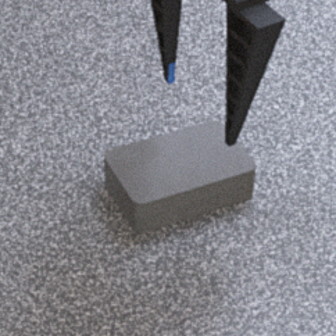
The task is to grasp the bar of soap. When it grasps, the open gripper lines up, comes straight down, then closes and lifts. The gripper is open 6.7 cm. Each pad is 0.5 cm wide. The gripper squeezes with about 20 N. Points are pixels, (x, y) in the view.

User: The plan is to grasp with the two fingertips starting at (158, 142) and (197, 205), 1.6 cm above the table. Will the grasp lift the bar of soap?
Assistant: Yes.
